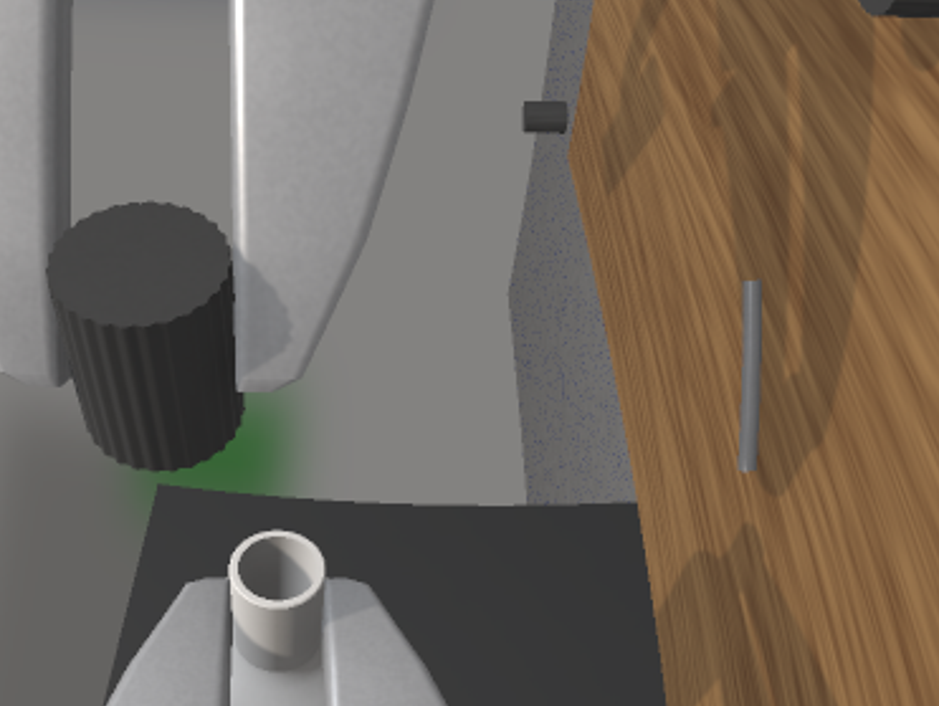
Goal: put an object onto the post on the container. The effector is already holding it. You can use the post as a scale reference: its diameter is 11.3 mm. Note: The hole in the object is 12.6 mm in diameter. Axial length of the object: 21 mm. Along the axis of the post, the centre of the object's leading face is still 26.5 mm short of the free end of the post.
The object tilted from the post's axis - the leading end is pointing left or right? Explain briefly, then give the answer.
Leading end at (164, 407)
20 mm back along its center line: (139, 265)
If it were straight, that would be at (147, 260)
The difference has a component of 8.5 px left
At about 11.56 px/mm, that's 8.5 / 11.56 = 0.7 mm
Its rear end leans asin(0.7 / 20) = 2° that way, so its leading end points right
Final answer: right
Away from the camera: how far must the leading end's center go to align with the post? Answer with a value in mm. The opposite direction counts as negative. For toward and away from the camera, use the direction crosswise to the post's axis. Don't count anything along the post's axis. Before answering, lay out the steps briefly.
Leading end at (164, 407), post at (277, 567)
Gap along the axis ≈ 26.5 mm
Pushed straight on, it lands at (181, 543)
Its miss has a component of 29.3 px away from the camera
Scale that way ≈ 6.88 px/mm
Offset = 29.3 / 6.88 = 4.3 mm
Final answer: -4.3
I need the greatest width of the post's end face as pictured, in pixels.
97
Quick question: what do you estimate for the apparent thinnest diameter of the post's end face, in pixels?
78
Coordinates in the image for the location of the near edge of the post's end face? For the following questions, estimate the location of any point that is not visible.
(282, 607)
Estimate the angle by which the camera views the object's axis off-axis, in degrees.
39
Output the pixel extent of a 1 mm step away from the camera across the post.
7.0
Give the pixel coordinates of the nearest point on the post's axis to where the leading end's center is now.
(278, 435)
